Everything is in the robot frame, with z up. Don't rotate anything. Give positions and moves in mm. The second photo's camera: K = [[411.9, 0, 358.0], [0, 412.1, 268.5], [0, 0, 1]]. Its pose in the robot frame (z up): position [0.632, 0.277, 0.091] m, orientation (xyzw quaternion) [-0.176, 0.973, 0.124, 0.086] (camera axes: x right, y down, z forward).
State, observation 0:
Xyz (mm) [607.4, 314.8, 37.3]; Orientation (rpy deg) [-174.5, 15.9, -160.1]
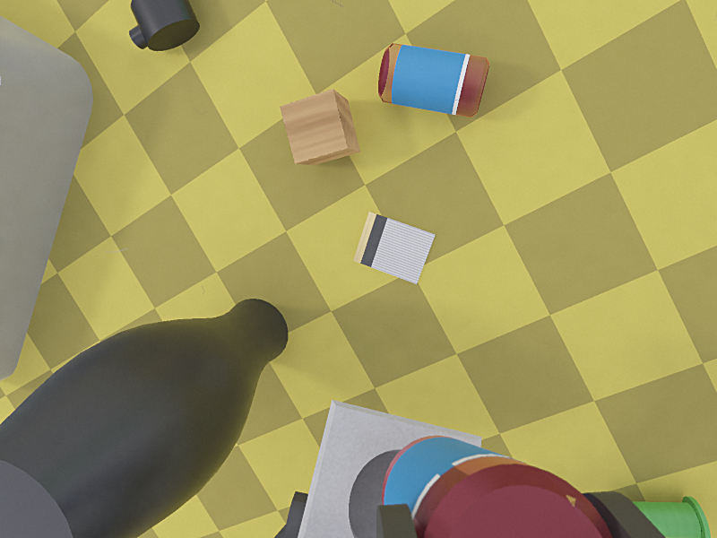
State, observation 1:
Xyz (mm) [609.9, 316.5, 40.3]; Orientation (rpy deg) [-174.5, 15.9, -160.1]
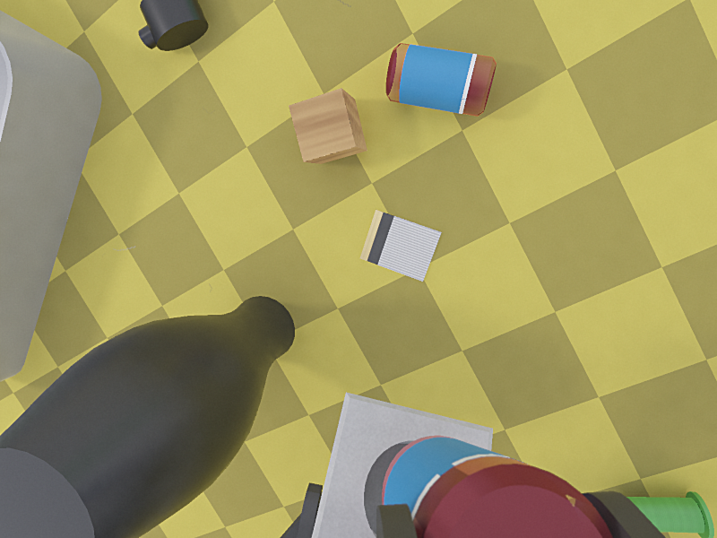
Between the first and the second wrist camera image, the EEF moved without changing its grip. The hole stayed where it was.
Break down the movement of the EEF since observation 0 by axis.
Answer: [2.5, 1.7, 3.0]

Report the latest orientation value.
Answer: [-174.5, 15.9, -160.1]
